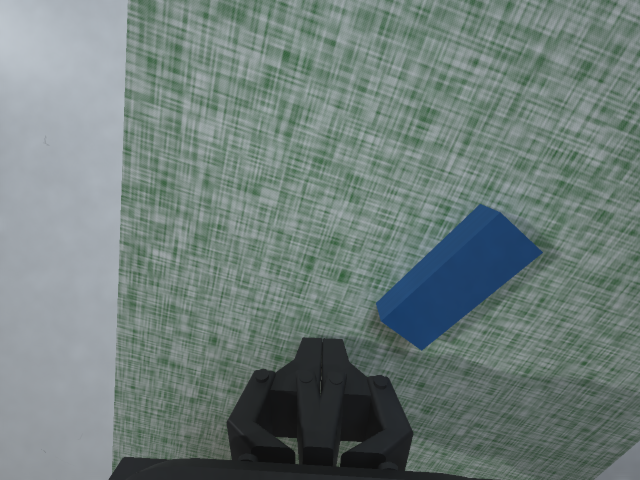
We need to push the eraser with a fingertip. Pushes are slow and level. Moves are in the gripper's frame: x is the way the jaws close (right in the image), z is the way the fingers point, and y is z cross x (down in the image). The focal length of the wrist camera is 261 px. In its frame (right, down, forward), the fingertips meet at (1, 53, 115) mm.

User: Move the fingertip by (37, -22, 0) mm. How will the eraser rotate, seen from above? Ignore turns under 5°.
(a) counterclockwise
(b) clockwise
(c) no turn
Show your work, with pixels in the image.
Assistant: The push goes from (321, 359) to (414, 321).
In the image, it goes mostly right.
The center of mass is at (449, 280).
The push's line passes below the center of mass.
Pushing right, below the center of mass, turns it counterclockwise.
Answer: a
